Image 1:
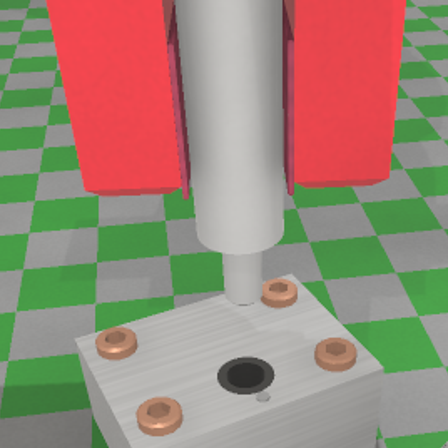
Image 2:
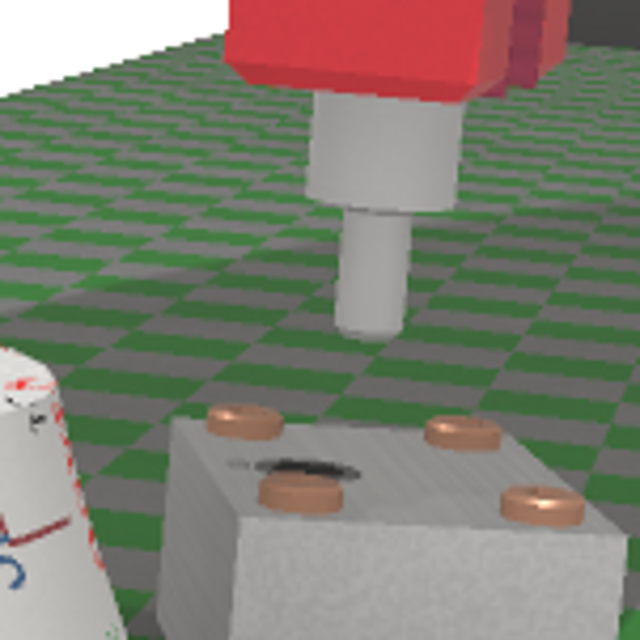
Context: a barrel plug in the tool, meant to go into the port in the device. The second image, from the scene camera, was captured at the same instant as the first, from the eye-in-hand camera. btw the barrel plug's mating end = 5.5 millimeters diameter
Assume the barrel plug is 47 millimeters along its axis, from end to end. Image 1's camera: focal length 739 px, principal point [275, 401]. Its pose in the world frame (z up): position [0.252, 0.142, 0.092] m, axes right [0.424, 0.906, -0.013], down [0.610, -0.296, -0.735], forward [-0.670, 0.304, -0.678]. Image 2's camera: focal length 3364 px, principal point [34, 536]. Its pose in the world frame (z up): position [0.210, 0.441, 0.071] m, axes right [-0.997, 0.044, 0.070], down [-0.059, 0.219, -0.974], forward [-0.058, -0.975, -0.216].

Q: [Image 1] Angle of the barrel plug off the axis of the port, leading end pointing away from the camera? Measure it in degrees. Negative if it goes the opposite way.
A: 0
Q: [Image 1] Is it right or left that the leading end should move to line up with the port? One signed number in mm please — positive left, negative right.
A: 0.3
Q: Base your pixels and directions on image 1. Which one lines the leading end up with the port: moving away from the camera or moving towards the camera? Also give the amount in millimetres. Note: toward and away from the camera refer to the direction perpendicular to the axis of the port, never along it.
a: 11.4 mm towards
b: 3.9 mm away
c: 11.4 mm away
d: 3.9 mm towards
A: d
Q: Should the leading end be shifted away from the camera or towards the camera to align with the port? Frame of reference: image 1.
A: Towards
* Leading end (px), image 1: [243, 298]
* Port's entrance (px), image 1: [245, 375]
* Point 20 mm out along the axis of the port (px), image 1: [239, 263]
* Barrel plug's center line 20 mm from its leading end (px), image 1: [237, 169]
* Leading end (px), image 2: [367, 337]
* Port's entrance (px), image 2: [308, 470]
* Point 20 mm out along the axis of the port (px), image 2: [330, 227]
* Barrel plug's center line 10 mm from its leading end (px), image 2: [378, 213]
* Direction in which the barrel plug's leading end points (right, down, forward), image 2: [-0.07, 0.97, 0.22]
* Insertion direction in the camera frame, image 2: [-0.07, 0.97, 0.22]
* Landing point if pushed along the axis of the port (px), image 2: [354, 477]
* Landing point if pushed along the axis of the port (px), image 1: [247, 359]
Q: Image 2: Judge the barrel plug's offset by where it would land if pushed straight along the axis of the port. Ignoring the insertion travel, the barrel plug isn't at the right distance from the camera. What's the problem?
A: It's too close to the camera.
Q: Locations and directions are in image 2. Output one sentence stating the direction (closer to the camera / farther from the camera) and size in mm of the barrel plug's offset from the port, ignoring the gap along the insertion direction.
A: The barrel plug is 1.2 mm closer to the camera.
